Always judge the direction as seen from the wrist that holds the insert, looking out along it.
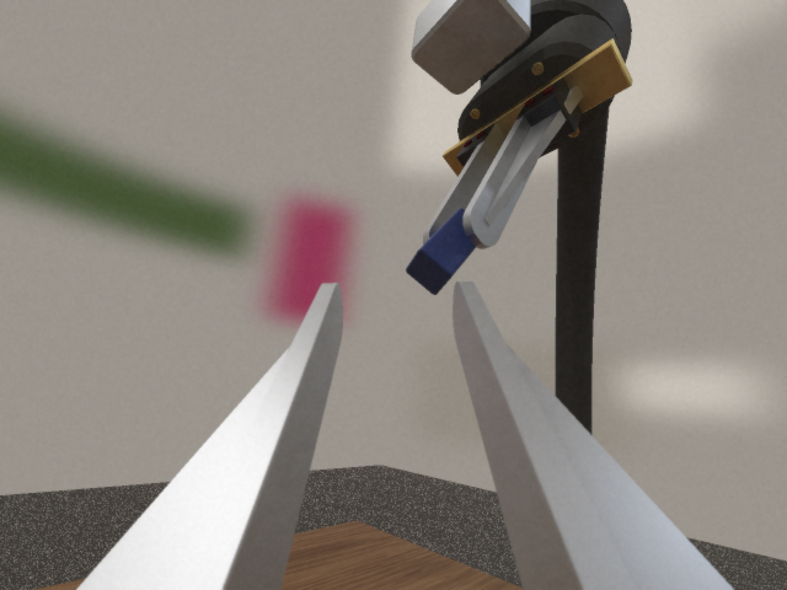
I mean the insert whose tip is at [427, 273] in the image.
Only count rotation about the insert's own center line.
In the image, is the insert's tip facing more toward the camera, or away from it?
toward

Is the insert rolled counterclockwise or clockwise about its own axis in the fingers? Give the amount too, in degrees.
clockwise, 24 degrees

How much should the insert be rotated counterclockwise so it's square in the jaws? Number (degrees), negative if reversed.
+24
